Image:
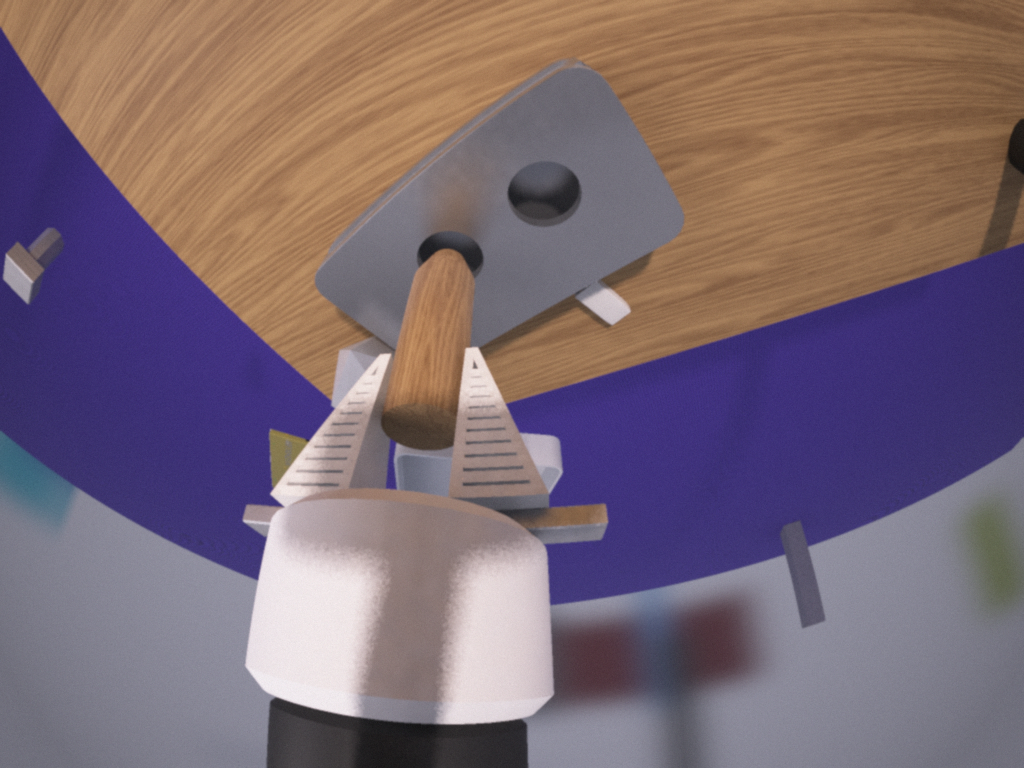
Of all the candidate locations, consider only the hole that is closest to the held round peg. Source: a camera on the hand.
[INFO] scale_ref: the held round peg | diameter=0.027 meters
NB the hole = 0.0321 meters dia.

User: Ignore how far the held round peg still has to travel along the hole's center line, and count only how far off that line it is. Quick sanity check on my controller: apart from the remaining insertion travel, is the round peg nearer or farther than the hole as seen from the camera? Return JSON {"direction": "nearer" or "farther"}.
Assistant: {"direction": "nearer"}
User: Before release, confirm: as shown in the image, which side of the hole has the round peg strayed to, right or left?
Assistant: Left
